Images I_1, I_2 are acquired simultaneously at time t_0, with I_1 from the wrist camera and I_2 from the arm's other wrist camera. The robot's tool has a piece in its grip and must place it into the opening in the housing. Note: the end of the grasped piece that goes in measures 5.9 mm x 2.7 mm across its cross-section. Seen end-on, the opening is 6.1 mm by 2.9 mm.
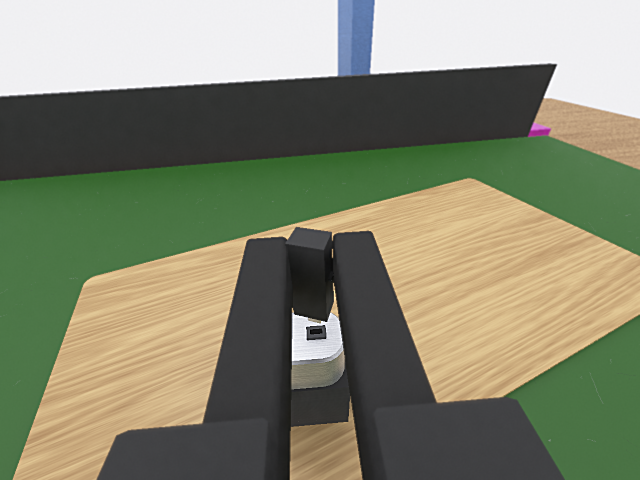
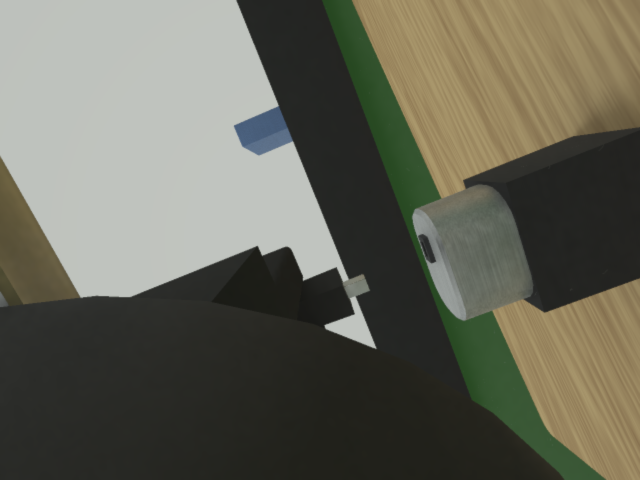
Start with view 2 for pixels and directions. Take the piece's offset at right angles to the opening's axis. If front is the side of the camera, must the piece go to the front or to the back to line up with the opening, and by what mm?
To the back, 10.4 mm.
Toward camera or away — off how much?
10.4 mm toward the camera.
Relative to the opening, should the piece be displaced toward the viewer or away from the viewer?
Away from the viewer
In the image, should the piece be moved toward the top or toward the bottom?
Top
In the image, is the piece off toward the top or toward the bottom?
Bottom
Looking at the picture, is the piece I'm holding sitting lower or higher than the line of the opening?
lower
